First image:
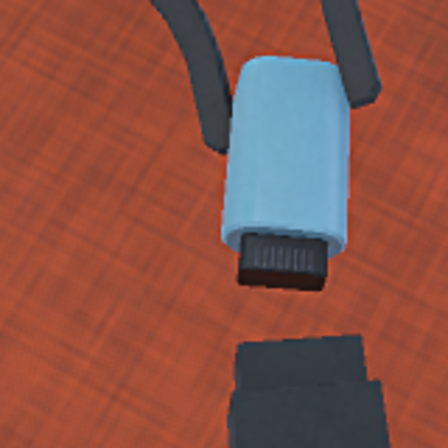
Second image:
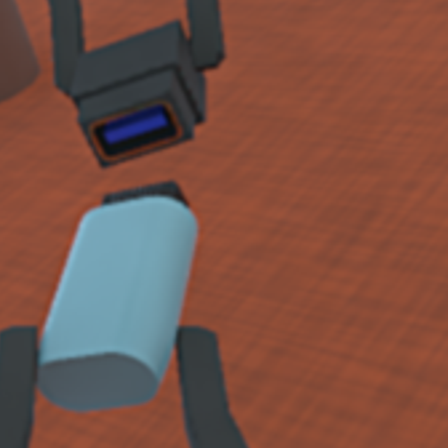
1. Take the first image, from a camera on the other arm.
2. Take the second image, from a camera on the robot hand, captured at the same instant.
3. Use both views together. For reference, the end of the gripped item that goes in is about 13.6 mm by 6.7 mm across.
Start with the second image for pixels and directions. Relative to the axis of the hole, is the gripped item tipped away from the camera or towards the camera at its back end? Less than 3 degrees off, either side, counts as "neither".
Away
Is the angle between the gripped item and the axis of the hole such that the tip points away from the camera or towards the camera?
Towards
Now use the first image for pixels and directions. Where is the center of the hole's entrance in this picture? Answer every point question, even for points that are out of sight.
(295, 349)
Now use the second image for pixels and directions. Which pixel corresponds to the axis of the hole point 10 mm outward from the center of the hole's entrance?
(131, 163)
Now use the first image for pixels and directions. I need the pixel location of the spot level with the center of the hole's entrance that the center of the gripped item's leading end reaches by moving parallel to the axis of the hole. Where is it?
(290, 362)
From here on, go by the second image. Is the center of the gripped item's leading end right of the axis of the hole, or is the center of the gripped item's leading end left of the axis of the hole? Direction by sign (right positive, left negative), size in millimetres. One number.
3.0
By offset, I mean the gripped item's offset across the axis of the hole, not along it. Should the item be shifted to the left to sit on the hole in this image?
Yes
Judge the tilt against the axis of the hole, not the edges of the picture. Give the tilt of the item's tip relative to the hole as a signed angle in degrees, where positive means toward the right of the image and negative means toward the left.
+7°
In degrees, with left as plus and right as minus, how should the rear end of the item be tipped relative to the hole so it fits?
-7°
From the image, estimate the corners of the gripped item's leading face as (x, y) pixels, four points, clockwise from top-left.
(101, 193), (176, 177), (191, 208), (117, 223)
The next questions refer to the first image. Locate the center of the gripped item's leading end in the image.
(281, 280)
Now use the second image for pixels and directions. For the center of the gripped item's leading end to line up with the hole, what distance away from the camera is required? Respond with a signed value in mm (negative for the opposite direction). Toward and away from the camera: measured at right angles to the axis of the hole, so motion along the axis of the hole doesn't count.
-5.2
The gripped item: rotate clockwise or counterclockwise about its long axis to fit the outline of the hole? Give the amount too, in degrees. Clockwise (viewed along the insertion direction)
0 degrees
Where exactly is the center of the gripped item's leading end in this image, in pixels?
(146, 201)
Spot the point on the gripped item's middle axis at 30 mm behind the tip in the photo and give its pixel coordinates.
(107, 338)
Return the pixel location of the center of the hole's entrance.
(135, 131)
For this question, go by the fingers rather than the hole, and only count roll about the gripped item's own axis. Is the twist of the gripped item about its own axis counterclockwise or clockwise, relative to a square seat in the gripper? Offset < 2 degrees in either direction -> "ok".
Counterclockwise
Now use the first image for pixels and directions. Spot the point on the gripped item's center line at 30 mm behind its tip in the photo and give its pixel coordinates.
(291, 116)
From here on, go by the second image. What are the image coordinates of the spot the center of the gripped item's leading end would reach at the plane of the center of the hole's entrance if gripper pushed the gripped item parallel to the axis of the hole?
(150, 158)
